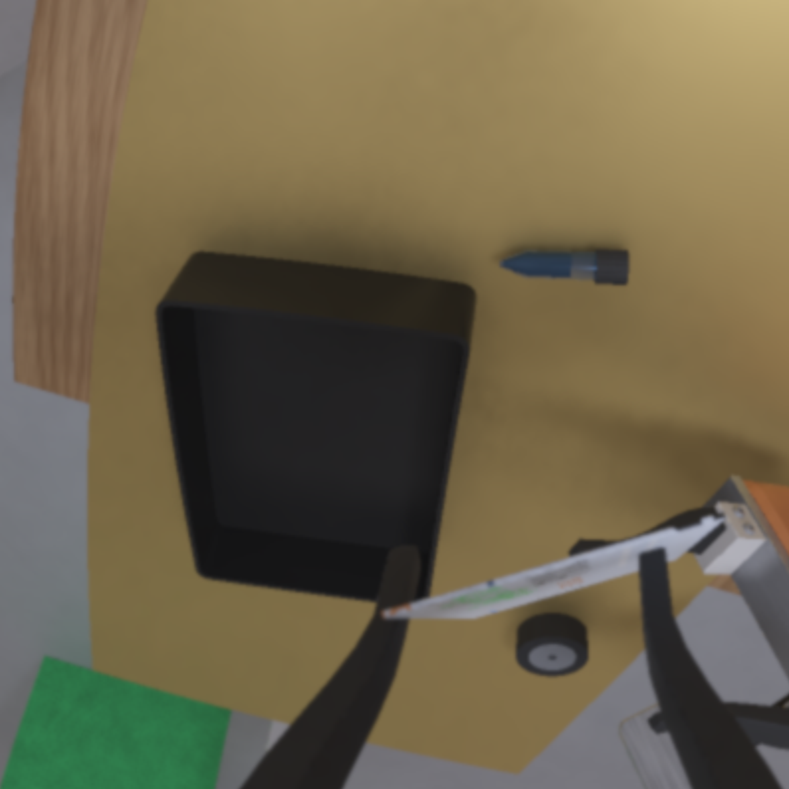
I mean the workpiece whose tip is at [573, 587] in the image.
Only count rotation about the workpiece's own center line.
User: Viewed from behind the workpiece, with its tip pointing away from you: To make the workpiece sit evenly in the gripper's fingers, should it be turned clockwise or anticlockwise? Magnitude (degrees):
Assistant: 16 degrees clockwise
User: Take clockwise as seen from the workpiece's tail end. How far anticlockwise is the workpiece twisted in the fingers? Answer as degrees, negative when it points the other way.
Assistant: 16
